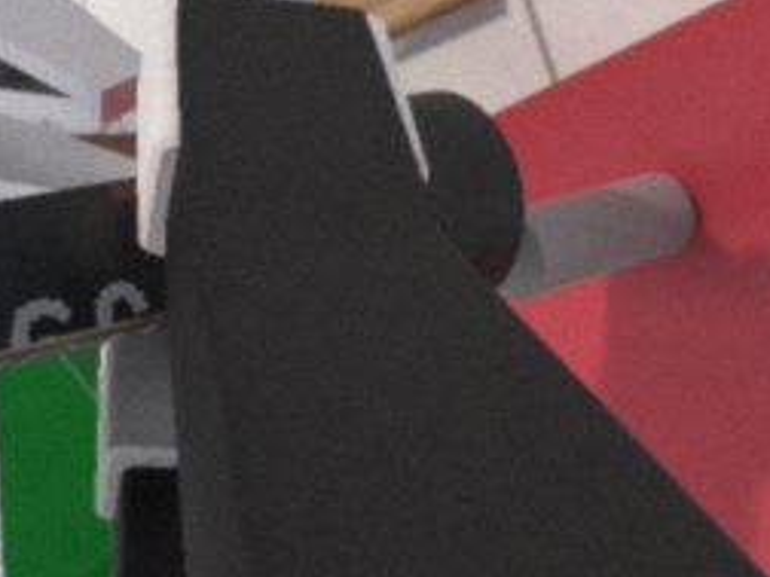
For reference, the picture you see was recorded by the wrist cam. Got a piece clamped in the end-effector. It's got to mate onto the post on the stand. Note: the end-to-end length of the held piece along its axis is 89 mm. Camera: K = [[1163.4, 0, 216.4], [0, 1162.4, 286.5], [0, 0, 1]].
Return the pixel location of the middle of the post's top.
(497, 260)
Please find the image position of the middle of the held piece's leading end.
(447, 197)
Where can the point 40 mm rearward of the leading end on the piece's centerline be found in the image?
(43, 283)
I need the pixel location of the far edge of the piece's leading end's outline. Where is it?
(383, 217)
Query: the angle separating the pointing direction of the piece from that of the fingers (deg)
63 degrees
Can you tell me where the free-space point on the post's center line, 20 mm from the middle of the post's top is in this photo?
(332, 308)
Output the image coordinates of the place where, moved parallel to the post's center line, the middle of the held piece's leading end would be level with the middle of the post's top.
(512, 181)
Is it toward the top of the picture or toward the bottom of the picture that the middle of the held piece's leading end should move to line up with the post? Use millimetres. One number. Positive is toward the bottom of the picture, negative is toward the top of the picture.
7.0
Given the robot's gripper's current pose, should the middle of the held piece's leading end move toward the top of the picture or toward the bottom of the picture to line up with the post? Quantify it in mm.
down, 7.0 mm
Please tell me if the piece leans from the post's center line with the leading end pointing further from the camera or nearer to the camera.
further
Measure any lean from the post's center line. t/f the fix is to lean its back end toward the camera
false
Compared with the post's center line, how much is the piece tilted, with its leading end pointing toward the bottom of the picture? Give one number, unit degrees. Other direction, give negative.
1
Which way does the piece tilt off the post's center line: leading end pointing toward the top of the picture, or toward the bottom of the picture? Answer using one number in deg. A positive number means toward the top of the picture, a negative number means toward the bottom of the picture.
-1
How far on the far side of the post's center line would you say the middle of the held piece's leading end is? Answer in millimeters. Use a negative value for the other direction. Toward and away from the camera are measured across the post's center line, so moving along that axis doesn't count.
-4.9
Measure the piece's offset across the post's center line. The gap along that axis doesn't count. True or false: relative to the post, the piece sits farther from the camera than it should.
False
